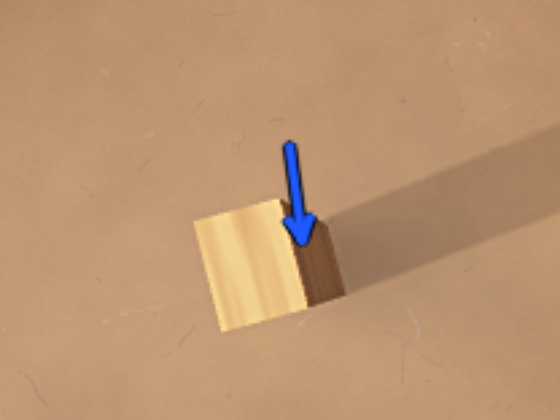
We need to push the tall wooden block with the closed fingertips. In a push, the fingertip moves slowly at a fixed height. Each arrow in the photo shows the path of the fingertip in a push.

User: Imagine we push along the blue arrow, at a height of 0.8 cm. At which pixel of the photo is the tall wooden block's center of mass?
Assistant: (286, 266)

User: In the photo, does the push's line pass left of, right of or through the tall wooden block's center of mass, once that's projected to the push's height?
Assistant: Through it

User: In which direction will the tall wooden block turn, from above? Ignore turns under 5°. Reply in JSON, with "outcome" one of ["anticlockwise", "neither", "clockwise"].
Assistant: {"outcome": "neither"}
